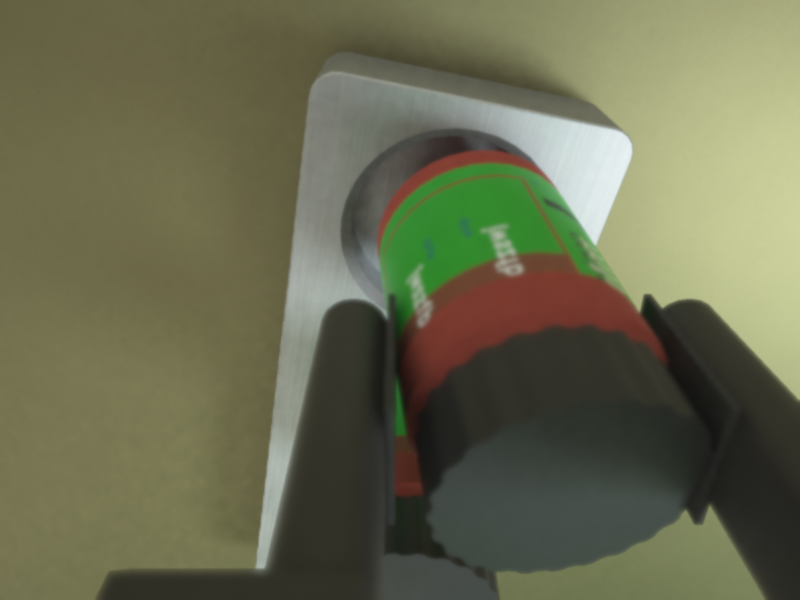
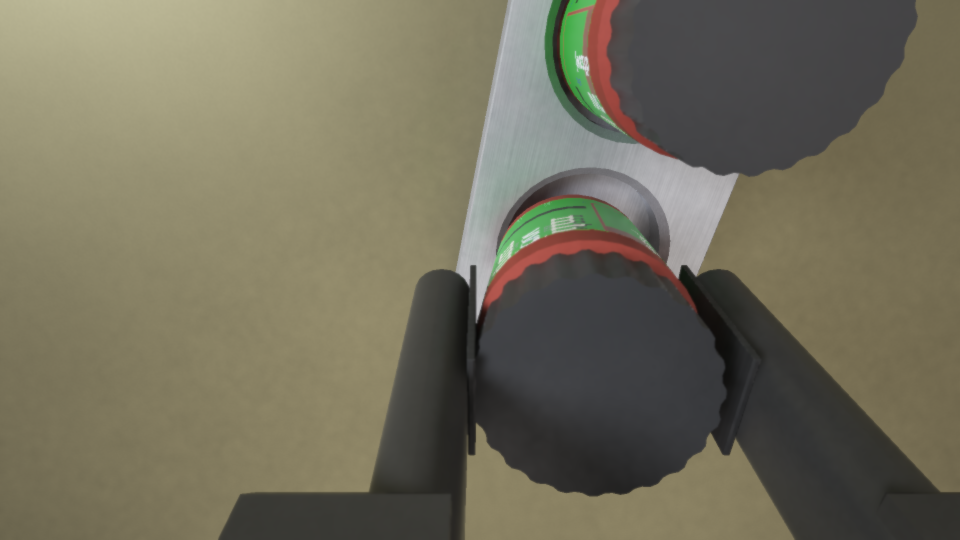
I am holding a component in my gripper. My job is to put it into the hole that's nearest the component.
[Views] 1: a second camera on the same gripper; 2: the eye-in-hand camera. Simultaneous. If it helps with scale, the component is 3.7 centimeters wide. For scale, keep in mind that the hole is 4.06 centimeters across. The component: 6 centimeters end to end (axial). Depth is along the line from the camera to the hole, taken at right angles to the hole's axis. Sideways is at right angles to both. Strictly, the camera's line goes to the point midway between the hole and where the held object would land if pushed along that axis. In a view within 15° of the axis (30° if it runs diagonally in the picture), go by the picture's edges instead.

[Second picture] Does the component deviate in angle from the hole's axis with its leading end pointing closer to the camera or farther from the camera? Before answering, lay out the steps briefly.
Leading end at (569, 265)
50 mm back along its center line: (586, 358)
If it were straight, that would be at (619, 391)
The difference has a component of 39.7 px closer to the camera
At about 5.07 px/mm, that's 39.7 / 5.07 = 7.8 mm
Its tail end leans asin(7.8 / 50) = 9° that way, so its leading end points farther from the camera
=> farther

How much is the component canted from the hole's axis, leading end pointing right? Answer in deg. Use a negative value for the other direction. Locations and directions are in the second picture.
3

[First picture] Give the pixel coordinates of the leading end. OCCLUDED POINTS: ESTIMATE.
(469, 233)

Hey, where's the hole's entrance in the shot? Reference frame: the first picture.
(449, 237)

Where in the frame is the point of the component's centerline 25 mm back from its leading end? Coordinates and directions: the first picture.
(499, 313)

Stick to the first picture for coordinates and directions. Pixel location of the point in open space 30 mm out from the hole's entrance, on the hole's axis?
(462, 317)

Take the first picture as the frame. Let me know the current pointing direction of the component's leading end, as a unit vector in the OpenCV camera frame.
[-0.11, -0.62, 0.78]

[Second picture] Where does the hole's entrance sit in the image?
(582, 253)

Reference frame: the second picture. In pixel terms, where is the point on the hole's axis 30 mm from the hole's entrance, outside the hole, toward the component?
(609, 310)

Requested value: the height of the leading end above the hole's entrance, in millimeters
2.9

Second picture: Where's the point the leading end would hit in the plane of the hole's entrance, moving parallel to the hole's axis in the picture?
(567, 261)

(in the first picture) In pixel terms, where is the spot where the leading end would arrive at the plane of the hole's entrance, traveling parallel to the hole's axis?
(467, 227)
